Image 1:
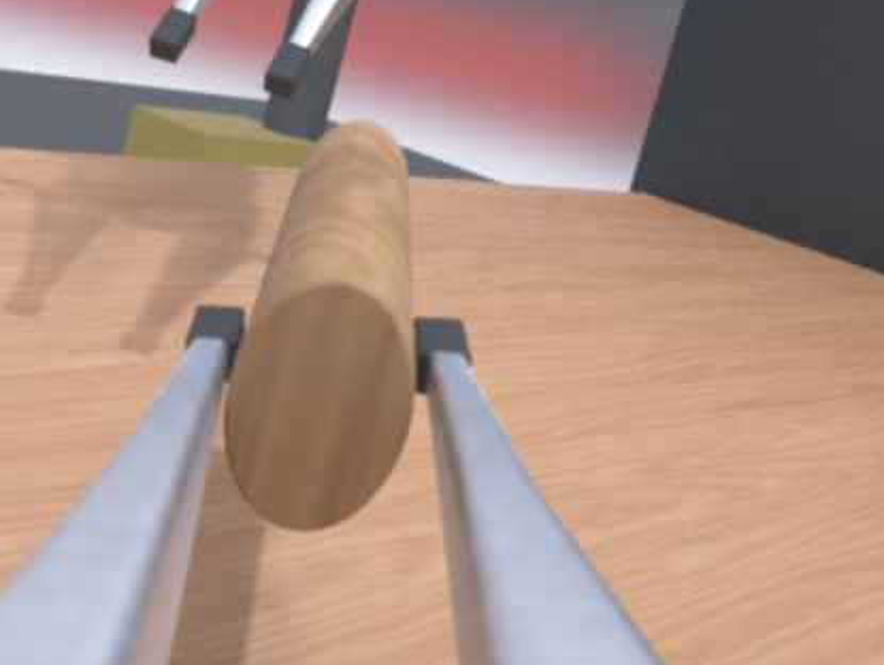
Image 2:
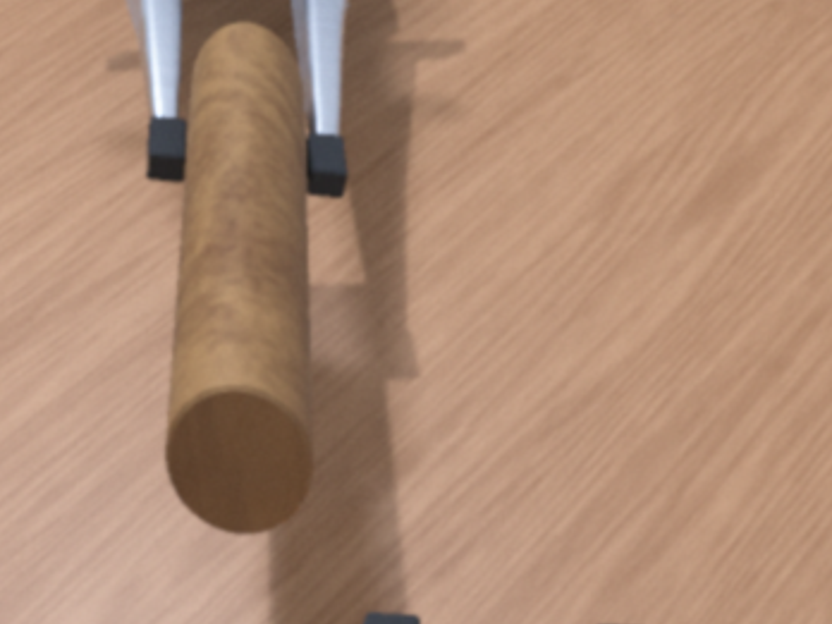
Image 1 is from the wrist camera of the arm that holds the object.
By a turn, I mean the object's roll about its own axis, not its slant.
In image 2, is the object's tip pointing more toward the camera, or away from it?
toward
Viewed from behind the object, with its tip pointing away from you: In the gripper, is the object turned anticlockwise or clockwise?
clockwise
